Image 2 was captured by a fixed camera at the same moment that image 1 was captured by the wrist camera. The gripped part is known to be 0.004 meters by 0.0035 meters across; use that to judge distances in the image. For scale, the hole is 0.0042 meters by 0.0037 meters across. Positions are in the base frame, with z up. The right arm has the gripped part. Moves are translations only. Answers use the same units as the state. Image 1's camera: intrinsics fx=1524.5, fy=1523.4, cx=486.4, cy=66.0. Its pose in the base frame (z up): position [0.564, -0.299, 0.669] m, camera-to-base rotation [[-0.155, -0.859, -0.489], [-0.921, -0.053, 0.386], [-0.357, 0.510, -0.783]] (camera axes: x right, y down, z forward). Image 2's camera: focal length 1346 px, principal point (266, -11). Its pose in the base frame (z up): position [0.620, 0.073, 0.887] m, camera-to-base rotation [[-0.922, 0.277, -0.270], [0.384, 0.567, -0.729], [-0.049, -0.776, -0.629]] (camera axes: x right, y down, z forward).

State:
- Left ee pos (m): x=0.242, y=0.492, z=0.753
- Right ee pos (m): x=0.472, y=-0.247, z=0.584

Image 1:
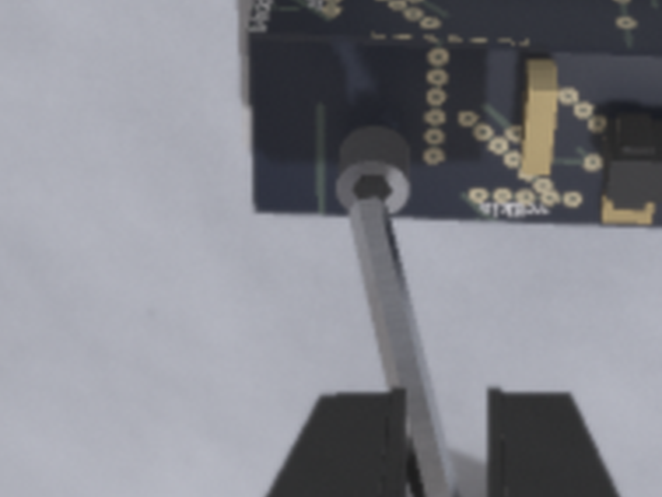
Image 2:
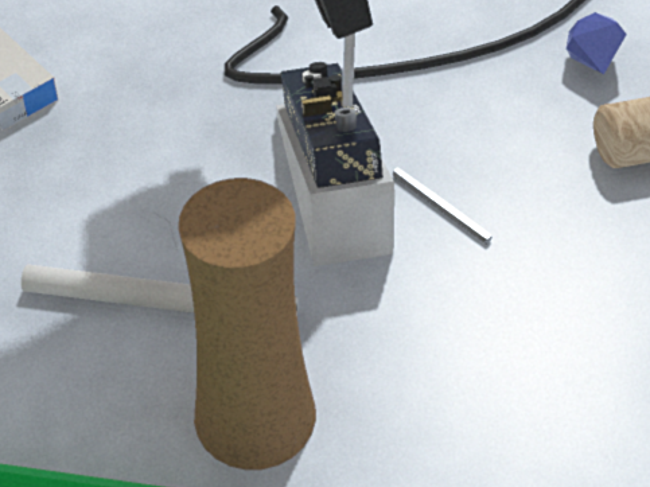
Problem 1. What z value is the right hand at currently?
0.584 m

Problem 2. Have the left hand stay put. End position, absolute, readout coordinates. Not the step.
x=0.242, y=0.492, z=0.753
